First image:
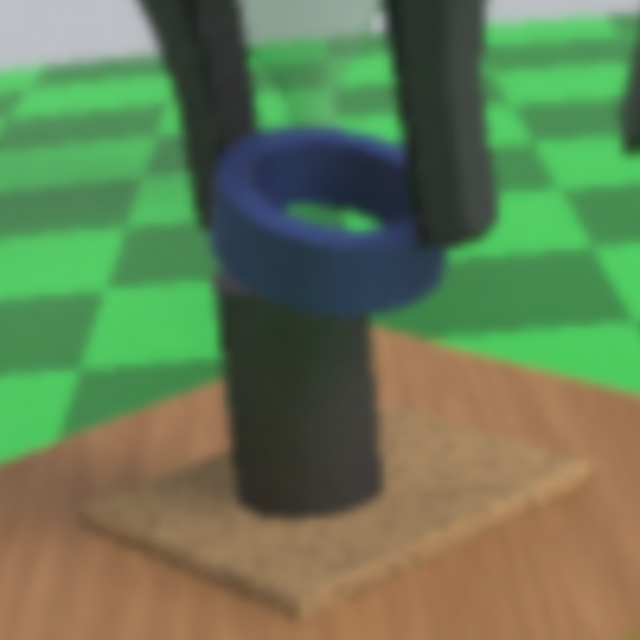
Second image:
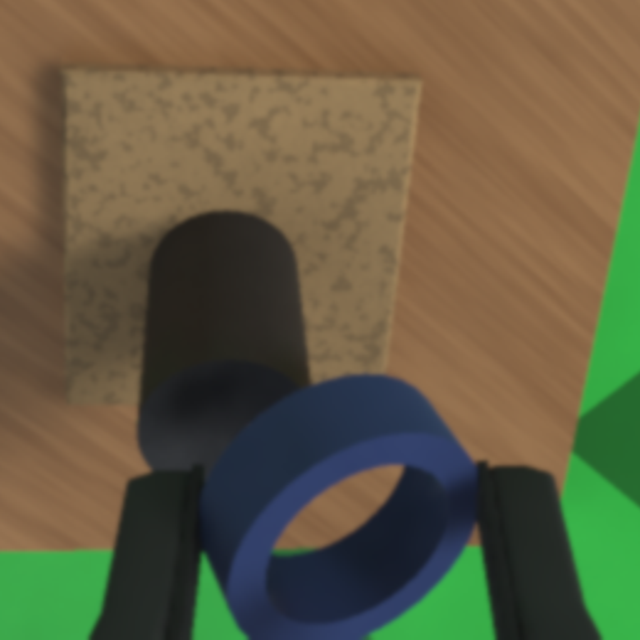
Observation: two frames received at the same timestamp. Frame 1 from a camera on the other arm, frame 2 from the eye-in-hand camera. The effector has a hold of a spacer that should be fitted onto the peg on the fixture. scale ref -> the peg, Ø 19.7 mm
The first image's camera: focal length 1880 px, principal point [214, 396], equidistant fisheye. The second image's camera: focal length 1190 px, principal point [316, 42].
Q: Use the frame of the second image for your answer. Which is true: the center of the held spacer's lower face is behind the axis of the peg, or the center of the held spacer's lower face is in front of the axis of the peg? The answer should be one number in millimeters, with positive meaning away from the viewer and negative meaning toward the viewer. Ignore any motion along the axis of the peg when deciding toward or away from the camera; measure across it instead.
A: +3.4
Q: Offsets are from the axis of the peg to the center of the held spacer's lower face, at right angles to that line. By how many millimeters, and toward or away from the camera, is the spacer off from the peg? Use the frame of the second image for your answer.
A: 3.4 mm away from the camera.
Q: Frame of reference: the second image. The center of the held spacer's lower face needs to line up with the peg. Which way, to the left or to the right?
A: Left
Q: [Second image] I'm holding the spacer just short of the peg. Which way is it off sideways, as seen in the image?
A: Right.
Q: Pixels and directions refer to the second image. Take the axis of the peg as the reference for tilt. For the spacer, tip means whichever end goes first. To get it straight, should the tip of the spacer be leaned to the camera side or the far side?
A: Lean it 3° to the far side.
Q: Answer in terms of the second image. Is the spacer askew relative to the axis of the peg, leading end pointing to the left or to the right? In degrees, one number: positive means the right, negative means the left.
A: -20
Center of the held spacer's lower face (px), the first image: [327, 251]
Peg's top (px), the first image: [289, 272]
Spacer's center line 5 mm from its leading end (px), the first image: [332, 215]
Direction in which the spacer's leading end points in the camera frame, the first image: [-0.10, 0.81, 0.58]
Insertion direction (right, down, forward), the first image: [0.10, 0.94, 0.34]
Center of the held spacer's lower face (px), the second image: [321, 480]
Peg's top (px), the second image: [226, 431]
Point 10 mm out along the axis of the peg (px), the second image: [228, 500]
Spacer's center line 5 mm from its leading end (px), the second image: [341, 514]
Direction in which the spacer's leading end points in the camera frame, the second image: [-0.41, -0.41, 0.81]
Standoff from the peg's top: 4.9 mm
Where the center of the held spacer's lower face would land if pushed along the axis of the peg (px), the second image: [317, 447]
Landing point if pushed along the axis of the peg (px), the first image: [330, 290]
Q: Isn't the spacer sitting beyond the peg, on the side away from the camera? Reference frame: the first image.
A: No
